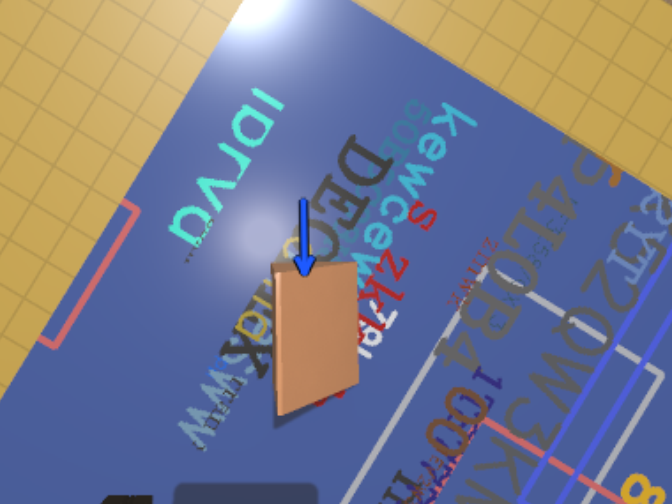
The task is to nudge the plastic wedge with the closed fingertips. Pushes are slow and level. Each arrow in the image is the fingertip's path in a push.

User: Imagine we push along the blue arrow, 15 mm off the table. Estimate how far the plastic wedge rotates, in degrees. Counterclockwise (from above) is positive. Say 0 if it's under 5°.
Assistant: 0
